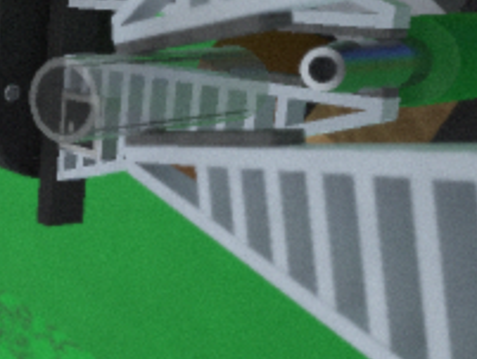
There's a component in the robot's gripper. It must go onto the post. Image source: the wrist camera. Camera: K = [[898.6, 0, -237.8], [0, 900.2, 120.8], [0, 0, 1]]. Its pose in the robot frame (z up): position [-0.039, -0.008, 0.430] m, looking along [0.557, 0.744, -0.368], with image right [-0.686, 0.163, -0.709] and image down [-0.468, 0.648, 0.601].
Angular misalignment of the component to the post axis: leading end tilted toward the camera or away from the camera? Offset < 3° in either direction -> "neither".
neither

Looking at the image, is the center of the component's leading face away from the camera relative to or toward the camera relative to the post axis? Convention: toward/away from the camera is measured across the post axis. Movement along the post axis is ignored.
away

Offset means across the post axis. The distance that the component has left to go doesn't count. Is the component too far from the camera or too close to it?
Too far from the camera, by 4 mm.

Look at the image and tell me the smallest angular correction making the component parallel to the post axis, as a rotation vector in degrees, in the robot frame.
[0, 0, 0]

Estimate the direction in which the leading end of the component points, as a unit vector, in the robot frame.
[-0.27, 0.46, -0.84]

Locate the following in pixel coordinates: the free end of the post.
(322, 69)

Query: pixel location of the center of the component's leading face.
(233, 83)

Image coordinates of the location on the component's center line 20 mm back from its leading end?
(155, 91)

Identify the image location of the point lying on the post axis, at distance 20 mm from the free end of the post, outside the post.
(255, 75)

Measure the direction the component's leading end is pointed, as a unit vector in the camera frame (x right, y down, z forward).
[0.86, -0.08, 0.50]

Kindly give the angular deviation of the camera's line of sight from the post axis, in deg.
27°

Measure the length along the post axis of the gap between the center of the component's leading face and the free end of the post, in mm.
20 mm

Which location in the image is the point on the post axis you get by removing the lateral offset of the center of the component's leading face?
(254, 75)

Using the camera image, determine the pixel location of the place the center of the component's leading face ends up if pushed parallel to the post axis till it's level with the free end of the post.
(301, 76)
